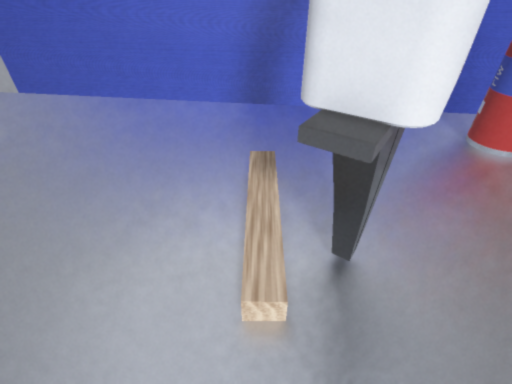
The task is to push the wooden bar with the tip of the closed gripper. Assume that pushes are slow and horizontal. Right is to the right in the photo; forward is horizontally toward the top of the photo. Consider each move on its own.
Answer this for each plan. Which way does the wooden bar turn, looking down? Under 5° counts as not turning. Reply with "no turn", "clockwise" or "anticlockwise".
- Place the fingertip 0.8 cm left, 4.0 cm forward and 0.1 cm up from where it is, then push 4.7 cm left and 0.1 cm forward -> anticlockwise
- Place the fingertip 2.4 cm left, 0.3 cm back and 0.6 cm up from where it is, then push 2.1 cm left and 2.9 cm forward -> clockwise
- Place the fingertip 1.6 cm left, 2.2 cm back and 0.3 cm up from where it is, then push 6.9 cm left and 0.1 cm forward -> clockwise
